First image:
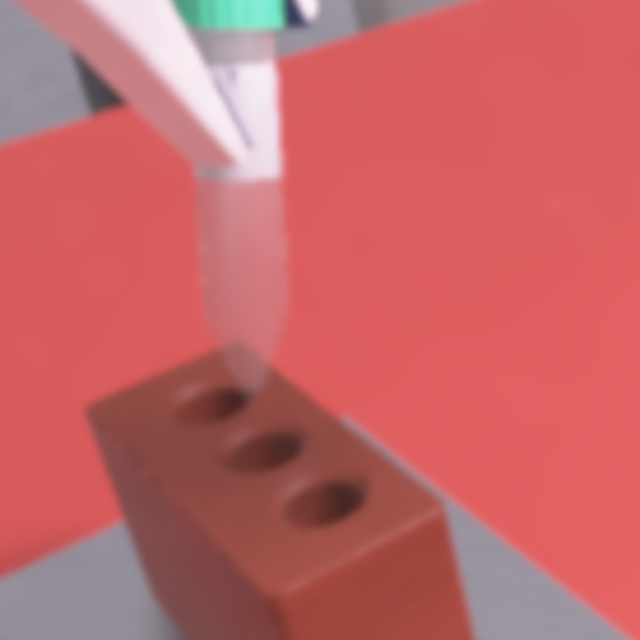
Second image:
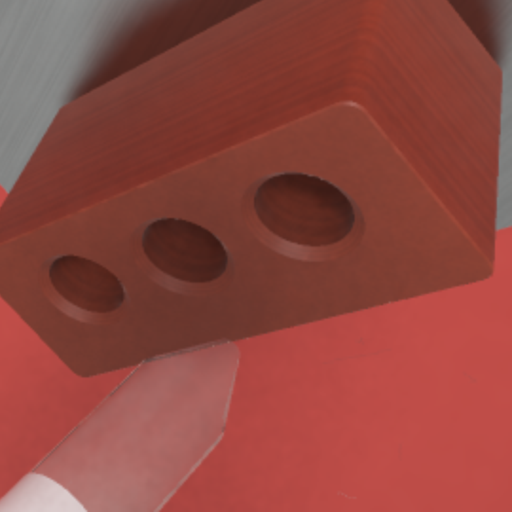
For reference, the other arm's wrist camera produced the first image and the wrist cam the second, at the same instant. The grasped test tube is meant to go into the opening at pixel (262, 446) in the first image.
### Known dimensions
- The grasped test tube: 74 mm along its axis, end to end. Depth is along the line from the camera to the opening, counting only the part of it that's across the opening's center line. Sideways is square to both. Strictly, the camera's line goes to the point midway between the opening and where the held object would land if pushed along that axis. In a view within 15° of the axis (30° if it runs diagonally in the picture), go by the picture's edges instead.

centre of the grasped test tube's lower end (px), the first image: (252, 388)
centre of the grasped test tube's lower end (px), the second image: (229, 348)
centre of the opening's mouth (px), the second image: (181, 257)
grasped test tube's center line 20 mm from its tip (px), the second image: (145, 437)
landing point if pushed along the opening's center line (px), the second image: (258, 249)
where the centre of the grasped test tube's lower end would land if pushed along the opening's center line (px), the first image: (280, 483)

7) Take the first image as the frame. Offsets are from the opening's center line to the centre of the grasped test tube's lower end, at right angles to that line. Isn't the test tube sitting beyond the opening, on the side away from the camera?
No

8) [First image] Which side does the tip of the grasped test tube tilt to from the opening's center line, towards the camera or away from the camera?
towards

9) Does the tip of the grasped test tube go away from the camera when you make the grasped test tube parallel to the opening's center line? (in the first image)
yes

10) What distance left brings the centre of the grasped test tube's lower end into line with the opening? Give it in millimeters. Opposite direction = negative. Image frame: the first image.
1

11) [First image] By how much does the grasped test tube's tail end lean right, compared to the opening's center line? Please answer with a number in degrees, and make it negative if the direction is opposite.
12

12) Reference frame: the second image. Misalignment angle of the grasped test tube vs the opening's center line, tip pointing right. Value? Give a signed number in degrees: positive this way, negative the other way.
20

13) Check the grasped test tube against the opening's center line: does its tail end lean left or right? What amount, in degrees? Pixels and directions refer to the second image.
20° left
